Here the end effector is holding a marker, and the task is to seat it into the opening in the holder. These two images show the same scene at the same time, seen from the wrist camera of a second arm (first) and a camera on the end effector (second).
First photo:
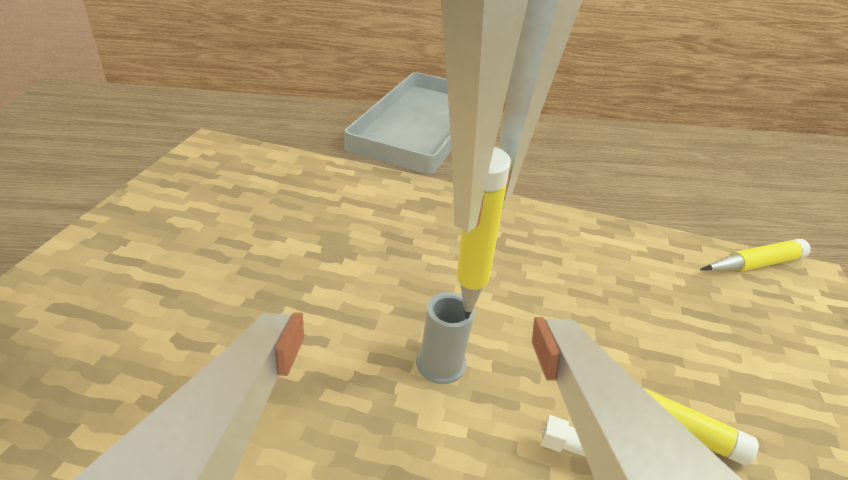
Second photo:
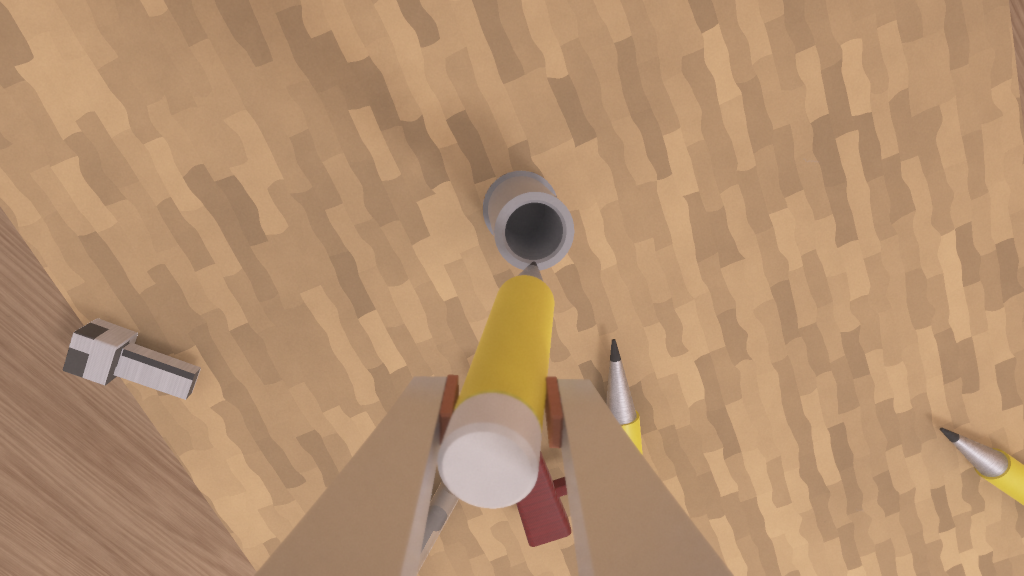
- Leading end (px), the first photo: [467, 318]
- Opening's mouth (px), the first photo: [451, 308]
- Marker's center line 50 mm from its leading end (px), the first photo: [475, 258]
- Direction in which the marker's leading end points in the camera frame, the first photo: [-0.02, 0.66, 0.75]
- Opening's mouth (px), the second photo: [534, 232]
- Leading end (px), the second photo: [534, 263]
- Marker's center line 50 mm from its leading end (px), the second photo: [520, 321]
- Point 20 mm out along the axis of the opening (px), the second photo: [542, 246]
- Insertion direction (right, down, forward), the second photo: [-0.08, -0.30, 0.95]
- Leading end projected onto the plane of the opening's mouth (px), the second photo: [533, 263]
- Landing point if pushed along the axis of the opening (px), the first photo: [467, 318]
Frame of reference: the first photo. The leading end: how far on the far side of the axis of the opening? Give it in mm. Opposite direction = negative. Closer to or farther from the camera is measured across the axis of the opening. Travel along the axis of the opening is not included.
-4.5
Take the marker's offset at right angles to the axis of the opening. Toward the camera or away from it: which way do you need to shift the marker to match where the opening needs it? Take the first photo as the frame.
Away
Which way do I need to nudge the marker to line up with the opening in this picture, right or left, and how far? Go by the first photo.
Left, 9.5 mm
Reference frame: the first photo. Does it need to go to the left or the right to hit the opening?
left
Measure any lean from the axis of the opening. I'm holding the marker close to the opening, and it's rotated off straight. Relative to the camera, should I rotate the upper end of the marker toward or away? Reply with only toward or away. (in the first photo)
away
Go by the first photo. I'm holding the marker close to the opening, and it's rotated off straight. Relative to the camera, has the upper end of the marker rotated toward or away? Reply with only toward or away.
toward
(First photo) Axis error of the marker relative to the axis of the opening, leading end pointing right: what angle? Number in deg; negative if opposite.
+3
